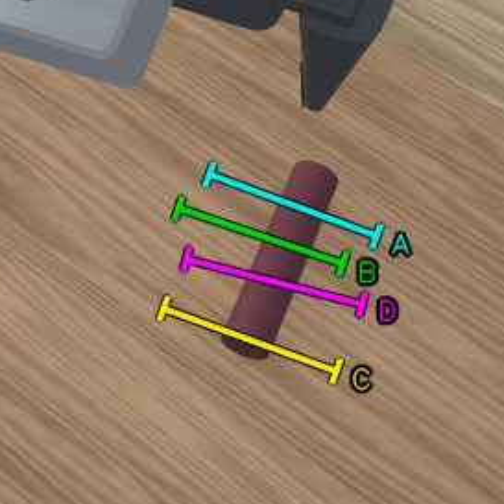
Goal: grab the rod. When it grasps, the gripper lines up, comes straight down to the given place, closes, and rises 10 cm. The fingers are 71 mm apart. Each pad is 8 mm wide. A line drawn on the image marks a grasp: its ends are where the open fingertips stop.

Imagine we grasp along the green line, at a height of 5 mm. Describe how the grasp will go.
It's held firmly, and lifts cleanly.
